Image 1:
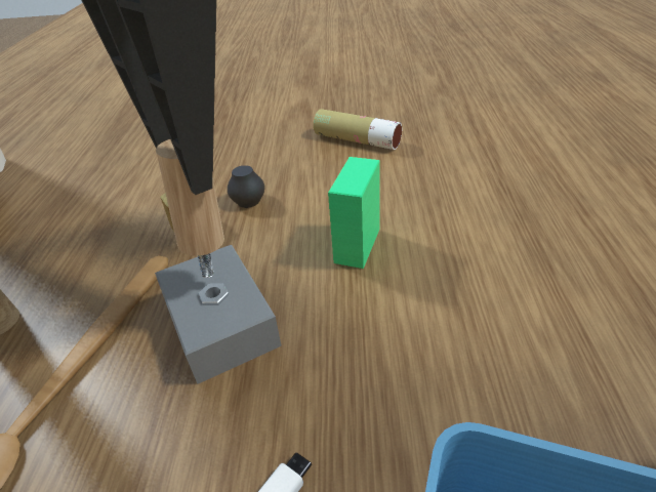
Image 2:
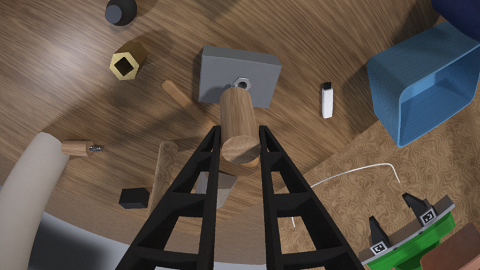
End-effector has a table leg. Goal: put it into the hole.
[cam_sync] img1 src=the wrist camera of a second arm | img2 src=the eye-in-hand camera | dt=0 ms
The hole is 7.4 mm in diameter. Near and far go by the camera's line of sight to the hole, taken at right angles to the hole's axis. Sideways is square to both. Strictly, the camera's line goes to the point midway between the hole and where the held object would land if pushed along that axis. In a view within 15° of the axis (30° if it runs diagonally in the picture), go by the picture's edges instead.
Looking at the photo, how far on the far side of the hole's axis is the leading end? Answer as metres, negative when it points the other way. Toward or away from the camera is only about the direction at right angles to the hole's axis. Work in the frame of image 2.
-0.0029
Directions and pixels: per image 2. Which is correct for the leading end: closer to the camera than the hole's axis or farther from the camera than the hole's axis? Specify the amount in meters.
closer, 0.0029 m
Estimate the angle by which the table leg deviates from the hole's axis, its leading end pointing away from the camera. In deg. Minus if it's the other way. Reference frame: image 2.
4.1
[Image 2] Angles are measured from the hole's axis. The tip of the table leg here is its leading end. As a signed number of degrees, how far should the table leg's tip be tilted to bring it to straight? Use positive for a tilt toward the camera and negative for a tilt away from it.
+4.1°
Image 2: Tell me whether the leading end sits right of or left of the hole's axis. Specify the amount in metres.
left, 0.0065 m
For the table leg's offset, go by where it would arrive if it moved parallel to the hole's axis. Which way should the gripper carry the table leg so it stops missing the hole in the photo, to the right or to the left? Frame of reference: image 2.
It should carry it to the right.
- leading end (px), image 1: (207, 274)
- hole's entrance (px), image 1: (212, 292)
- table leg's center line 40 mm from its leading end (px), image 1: (193, 204)
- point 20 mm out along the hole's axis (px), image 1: (203, 261)
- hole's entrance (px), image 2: (242, 85)
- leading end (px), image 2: (233, 87)
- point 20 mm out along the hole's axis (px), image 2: (244, 100)
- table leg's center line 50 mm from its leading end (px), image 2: (238, 128)
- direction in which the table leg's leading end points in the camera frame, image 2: [-0.08, -0.65, 0.76]
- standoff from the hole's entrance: 0.0059 m
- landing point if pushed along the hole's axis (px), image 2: (233, 83)
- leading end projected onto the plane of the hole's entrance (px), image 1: (210, 282)
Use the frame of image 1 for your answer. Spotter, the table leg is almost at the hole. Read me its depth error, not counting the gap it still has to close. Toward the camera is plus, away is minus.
-7.1 mm
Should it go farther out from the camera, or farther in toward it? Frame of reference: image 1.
Farther in toward the camera, 7.1 mm.
